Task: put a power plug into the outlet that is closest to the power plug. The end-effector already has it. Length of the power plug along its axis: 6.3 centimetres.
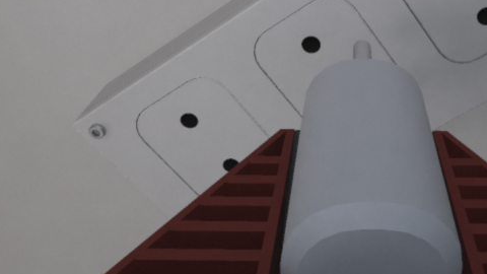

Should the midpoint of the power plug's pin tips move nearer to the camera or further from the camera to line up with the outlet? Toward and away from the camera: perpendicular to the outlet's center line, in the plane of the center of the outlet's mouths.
Further
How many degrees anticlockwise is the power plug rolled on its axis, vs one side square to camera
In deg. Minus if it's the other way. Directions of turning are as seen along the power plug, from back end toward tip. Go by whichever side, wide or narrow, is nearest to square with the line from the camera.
-3
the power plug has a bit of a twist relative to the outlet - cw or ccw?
cw
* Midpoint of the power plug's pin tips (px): [361, 80]
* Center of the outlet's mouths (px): [331, 70]
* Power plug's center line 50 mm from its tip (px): [367, 236]
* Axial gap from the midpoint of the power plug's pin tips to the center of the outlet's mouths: 9 mm
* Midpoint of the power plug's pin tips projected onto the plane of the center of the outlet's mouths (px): [360, 63]
